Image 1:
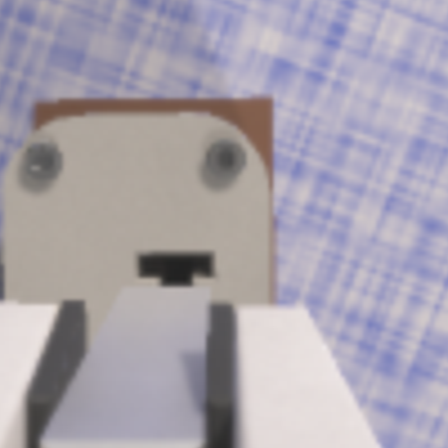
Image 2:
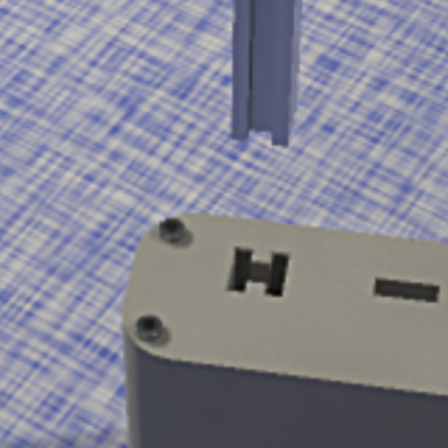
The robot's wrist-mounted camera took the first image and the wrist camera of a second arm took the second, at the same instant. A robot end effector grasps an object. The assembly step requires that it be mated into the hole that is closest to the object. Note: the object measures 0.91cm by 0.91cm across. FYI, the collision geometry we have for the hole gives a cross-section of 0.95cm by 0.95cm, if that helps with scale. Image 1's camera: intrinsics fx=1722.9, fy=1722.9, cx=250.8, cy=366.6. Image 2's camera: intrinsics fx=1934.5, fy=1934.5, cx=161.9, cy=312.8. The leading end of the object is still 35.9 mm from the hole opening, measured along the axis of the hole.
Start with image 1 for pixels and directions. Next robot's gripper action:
It's lined up and straight, so push it straight in.
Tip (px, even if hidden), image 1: [167, 328]
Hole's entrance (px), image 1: [175, 292]
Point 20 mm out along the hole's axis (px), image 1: [171, 310]
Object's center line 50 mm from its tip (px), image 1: [147, 412]
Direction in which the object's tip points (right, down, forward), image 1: [-0.02, -0.15, 0.99]
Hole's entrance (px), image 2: [258, 271]
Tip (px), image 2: [264, 125]
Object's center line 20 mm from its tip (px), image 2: [267, 32]
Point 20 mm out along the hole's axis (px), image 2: [261, 193]
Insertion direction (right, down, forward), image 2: [0.02, 0.63, 0.77]
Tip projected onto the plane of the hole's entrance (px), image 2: [259, 271]
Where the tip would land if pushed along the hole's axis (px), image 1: [175, 292]
